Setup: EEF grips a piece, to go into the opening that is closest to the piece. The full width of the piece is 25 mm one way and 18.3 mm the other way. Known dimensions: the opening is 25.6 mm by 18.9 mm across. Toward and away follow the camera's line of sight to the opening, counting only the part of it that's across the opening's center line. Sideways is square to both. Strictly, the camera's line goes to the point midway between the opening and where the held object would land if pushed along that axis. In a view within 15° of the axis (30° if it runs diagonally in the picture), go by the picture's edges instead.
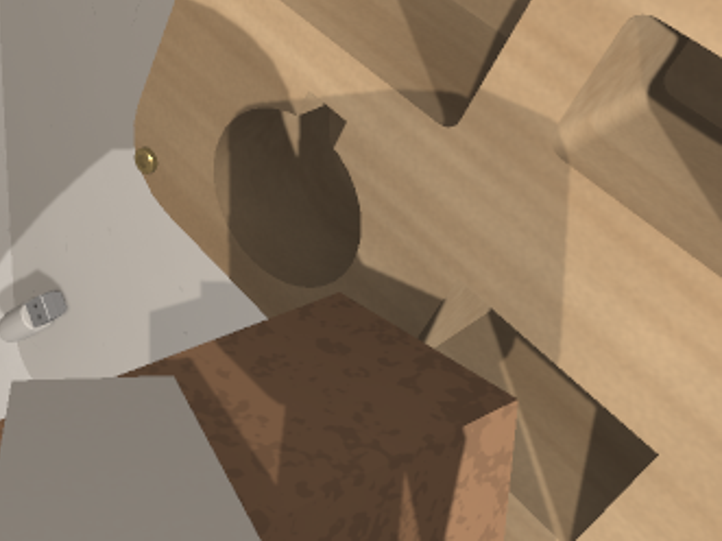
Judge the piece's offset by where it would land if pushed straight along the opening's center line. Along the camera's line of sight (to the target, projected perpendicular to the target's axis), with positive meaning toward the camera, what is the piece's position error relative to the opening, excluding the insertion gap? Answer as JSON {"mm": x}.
{"mm": -2.6}

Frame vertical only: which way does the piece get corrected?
Toward the bottom

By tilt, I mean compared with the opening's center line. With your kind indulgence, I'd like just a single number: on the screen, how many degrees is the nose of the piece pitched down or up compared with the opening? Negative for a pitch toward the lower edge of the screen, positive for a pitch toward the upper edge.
-7°

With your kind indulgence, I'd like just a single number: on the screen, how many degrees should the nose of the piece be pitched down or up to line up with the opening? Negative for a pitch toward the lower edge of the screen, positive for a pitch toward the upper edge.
+7°

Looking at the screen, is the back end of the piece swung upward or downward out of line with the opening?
upward

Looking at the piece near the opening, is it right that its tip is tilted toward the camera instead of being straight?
Yes

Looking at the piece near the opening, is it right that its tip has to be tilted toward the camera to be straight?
No

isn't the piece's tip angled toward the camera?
yes

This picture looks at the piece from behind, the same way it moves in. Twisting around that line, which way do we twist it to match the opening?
Clockwise.

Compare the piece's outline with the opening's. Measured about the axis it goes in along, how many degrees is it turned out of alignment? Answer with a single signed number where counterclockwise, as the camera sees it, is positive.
+24 degrees
